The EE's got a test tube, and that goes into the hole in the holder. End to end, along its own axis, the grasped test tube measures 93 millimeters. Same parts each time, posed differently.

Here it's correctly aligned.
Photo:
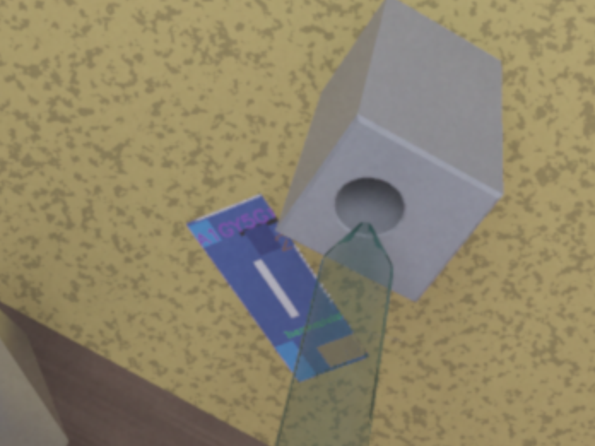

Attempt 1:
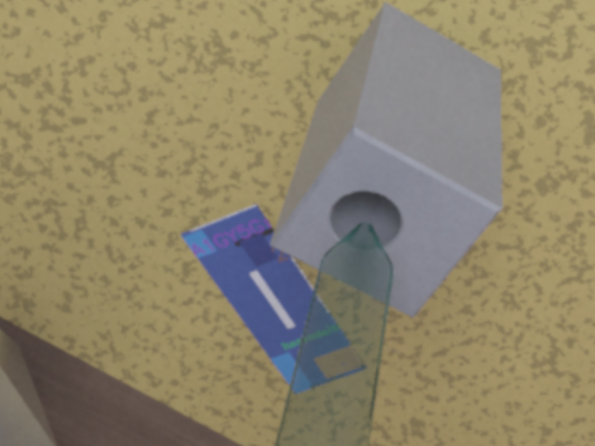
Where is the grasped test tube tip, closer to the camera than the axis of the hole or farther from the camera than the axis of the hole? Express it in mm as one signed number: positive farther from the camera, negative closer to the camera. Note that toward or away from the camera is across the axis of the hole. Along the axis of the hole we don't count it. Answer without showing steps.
-0.1

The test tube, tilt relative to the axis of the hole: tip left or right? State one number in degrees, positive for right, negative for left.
0
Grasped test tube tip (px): [365, 229]
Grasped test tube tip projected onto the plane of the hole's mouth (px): [366, 221]

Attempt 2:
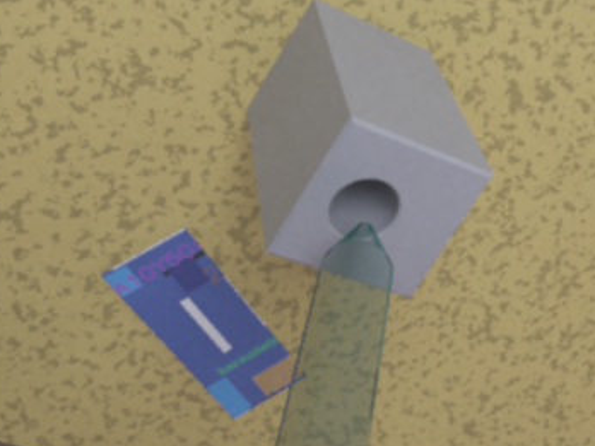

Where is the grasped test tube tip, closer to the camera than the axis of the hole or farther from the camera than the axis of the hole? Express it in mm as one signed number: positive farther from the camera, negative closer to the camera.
1.5

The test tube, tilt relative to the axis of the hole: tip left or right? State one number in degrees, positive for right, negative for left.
17
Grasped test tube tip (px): [365, 229]
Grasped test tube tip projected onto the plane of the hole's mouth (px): [361, 218]

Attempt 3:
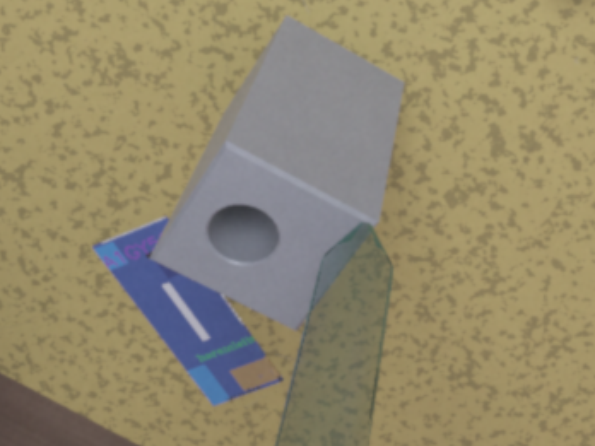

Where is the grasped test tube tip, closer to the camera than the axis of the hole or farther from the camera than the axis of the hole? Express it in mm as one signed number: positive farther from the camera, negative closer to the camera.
-10.0

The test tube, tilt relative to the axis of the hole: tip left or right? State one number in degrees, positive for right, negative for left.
0
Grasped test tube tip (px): [365, 229]
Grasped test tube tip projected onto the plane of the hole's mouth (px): [366, 223]

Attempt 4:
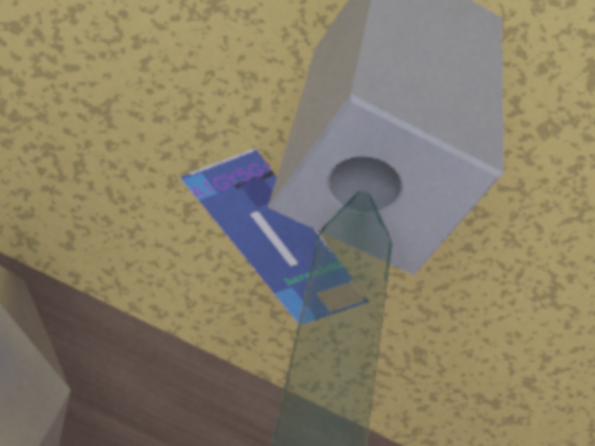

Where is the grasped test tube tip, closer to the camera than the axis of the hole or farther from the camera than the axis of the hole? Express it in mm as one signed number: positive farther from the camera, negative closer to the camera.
0.1

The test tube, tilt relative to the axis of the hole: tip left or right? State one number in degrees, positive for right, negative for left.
0
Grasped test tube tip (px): [362, 197]
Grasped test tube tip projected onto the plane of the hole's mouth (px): [364, 186]

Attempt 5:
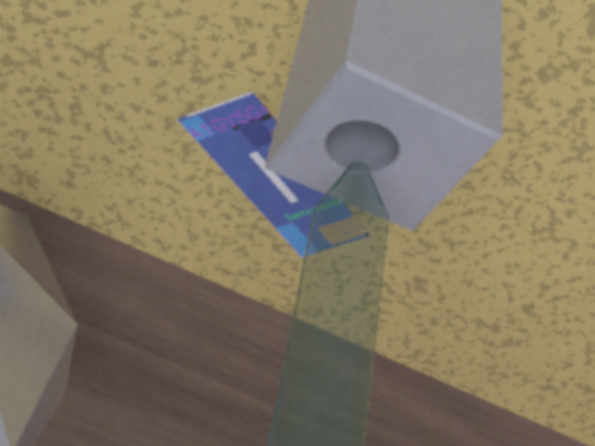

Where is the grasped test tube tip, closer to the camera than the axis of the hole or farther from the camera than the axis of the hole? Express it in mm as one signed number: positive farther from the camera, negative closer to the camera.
-0.1

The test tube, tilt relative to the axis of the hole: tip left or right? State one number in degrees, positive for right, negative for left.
0
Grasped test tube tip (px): [358, 167]
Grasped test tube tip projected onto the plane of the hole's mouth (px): [361, 147]
